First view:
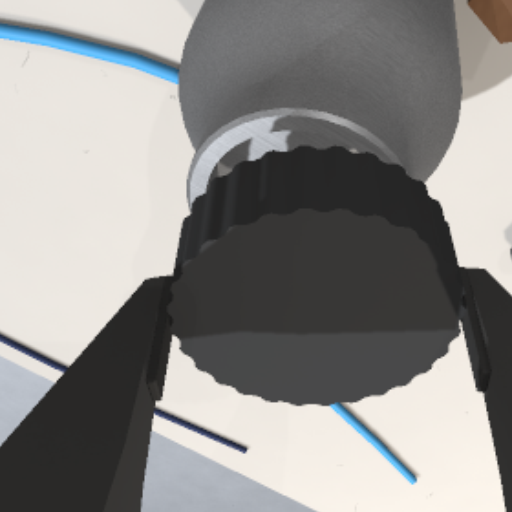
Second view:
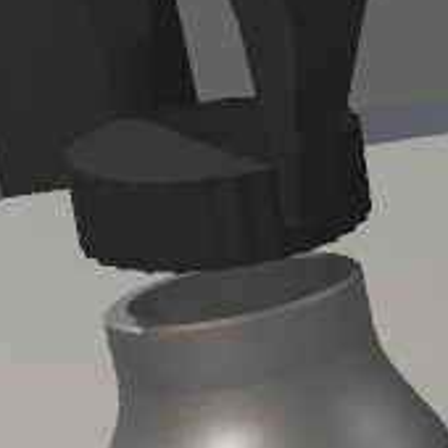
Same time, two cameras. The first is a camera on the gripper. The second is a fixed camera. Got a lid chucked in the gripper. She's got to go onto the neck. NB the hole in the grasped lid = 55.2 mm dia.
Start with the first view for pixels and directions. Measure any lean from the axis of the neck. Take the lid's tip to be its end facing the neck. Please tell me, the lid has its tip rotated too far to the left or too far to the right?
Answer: Too far to the left.

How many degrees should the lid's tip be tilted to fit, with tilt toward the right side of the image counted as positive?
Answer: 7°

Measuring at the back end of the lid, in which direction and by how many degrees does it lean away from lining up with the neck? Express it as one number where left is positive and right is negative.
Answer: -7°

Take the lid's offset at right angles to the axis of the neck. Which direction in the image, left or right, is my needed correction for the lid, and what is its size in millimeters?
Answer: Left, 5 mm

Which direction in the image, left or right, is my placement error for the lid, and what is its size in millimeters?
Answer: Right, 5 mm

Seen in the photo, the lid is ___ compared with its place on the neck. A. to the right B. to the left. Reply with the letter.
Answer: A
